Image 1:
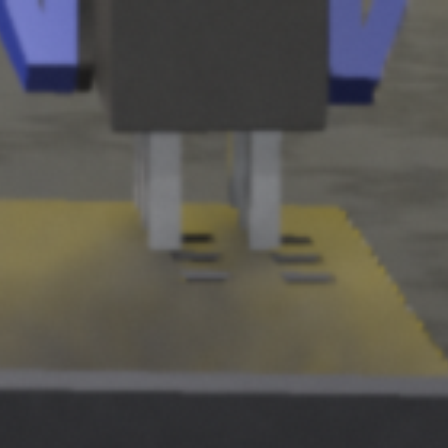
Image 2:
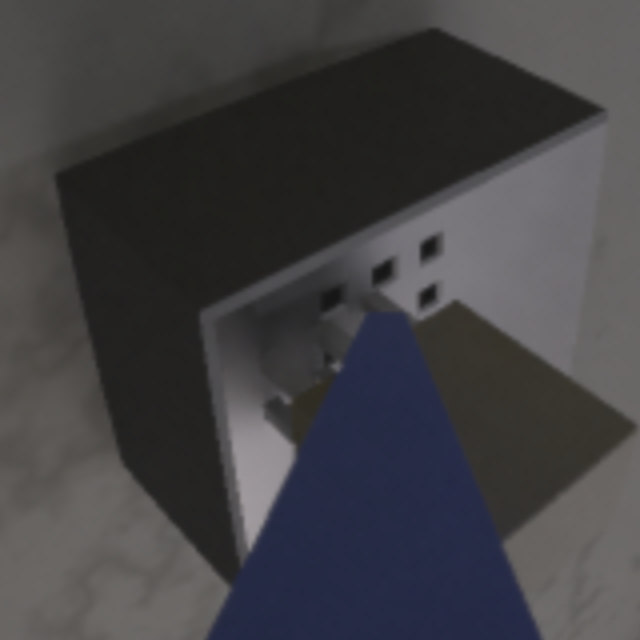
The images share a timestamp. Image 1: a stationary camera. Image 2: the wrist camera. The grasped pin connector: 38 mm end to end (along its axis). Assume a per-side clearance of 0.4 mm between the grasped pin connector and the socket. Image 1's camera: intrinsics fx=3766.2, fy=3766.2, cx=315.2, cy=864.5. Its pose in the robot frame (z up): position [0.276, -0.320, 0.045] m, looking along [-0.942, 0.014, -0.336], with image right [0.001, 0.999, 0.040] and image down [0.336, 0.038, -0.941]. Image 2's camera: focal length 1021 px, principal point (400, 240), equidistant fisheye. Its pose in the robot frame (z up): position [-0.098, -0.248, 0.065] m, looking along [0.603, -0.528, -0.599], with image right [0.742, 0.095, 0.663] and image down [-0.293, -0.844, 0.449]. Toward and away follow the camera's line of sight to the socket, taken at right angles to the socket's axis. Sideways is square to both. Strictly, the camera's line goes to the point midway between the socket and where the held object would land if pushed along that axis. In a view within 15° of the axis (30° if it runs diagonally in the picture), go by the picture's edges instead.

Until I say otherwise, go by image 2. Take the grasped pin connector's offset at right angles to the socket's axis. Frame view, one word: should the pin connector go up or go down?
up
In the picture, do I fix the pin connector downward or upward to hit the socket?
Fix it upward in the picture.
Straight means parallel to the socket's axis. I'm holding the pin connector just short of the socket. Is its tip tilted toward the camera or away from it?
Toward the camera.
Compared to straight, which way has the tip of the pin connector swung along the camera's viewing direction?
Toward the camera
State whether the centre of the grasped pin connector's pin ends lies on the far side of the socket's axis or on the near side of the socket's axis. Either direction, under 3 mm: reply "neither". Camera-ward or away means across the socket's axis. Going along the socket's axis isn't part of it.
Near side
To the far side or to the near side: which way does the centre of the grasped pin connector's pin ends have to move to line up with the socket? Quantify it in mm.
Far side, 4.3 mm
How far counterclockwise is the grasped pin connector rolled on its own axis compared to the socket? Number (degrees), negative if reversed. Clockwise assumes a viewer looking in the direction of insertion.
0
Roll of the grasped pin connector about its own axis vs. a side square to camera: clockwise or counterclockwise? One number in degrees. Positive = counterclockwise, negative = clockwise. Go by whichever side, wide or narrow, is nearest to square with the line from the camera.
-33
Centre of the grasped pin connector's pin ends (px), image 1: (205, 225)
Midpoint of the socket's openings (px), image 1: (247, 257)
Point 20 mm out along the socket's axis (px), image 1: (256, 3)
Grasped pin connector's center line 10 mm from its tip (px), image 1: (205, 103)
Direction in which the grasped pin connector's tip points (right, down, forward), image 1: [-0.01, 0.93, 0.36]
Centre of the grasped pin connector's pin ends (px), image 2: (320, 353)
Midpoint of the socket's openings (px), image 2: (384, 299)
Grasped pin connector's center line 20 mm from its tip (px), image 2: (435, 446)
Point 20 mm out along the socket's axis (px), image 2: (497, 382)
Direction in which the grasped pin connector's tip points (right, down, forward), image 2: [-0.68, -0.46, 0.56]
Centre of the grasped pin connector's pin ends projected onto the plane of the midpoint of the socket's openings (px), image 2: (317, 351)
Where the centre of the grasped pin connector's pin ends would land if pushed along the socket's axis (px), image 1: (205, 232)
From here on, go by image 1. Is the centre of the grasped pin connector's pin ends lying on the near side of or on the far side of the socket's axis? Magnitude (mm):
Far side, 10.5 mm
